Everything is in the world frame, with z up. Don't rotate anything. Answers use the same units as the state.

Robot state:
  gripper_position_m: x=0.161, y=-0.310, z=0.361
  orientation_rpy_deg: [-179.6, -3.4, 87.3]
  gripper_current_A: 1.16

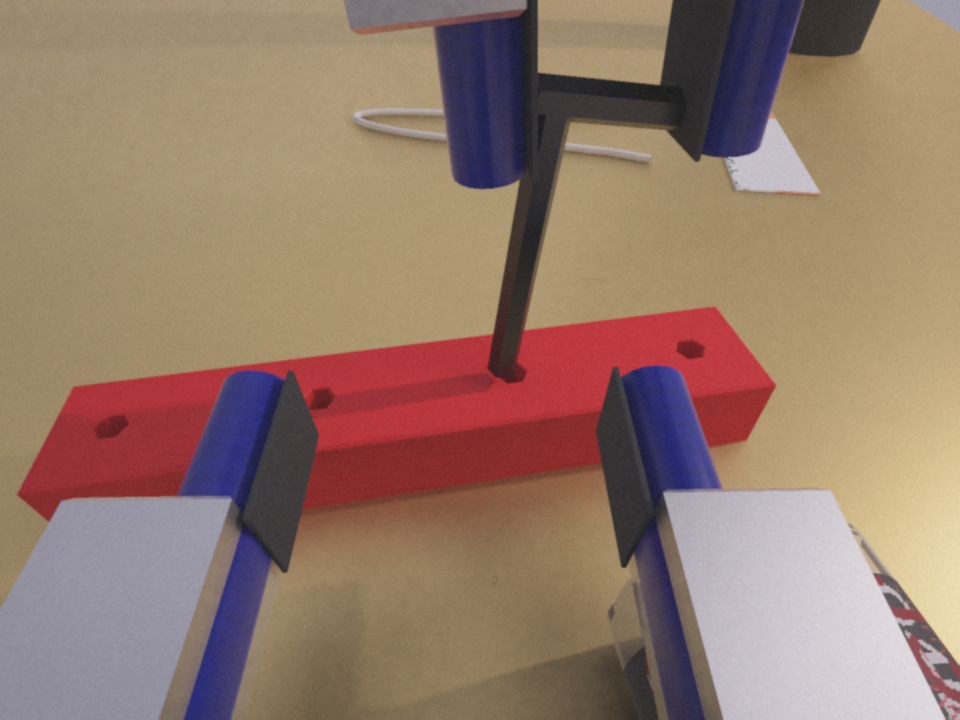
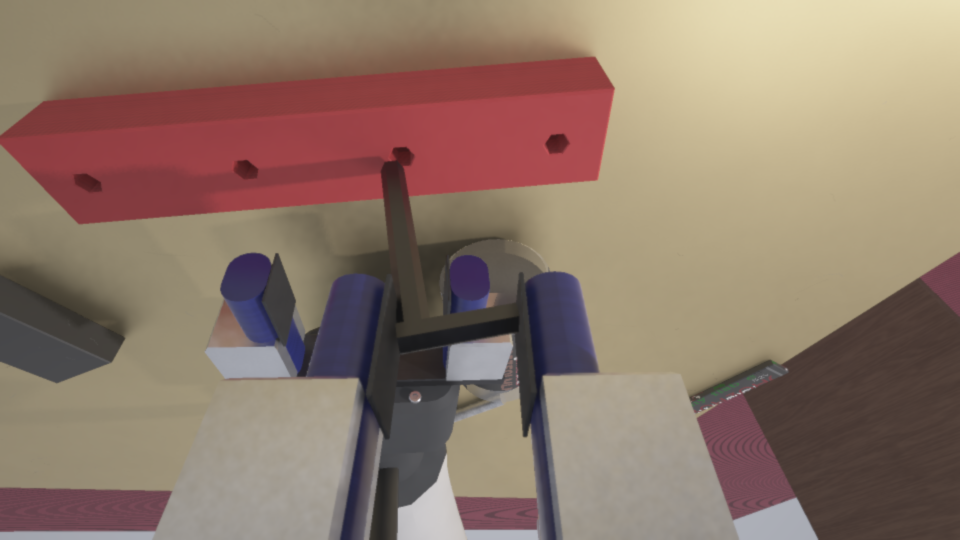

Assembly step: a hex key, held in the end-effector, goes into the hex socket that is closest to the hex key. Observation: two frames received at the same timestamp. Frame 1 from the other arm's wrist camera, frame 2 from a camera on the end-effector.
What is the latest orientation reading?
[-179.6, -3.4, 87.3]
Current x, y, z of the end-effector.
x=0.161, y=-0.310, z=0.361
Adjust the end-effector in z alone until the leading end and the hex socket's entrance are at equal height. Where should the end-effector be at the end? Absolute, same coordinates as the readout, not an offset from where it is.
x=0.161, y=-0.310, z=0.358
